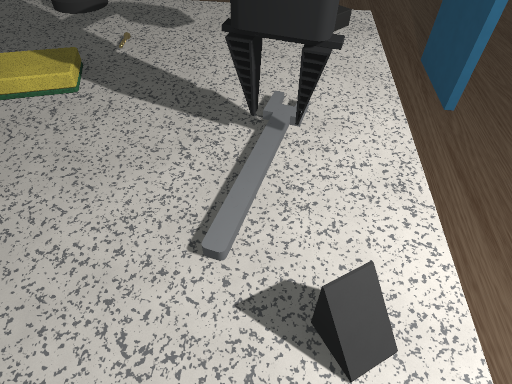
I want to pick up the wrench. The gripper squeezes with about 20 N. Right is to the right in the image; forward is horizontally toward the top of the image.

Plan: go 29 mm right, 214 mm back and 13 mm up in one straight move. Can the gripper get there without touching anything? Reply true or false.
false
